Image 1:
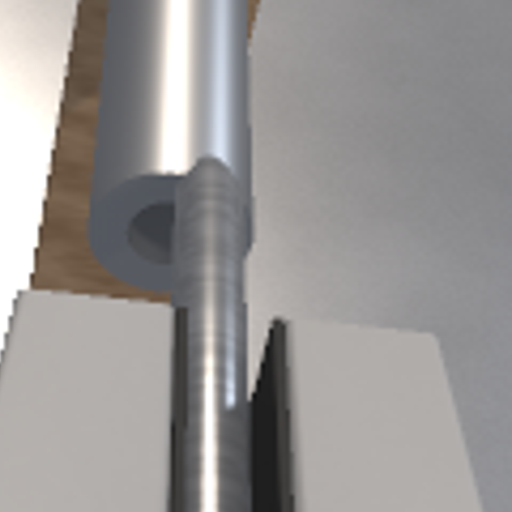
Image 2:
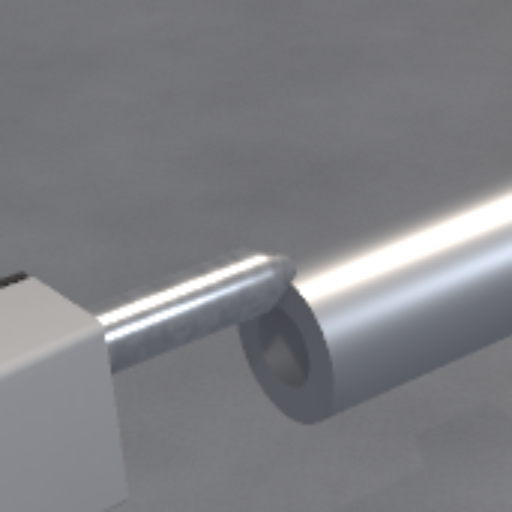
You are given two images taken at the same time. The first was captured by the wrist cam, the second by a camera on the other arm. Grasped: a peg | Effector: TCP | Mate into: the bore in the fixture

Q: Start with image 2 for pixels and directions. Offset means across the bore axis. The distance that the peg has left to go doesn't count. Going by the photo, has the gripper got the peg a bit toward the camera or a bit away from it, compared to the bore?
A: A bit toward the camera, 5.6 mm.

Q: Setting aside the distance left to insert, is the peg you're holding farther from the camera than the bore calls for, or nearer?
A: Nearer

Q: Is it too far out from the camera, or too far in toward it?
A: Too far in toward the camera, 5.6 mm.

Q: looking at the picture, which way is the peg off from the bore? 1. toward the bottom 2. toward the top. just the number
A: 2

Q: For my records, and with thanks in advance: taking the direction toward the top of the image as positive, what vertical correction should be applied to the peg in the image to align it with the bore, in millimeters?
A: -5.5 mm

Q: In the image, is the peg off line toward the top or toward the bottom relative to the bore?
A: Toward the top
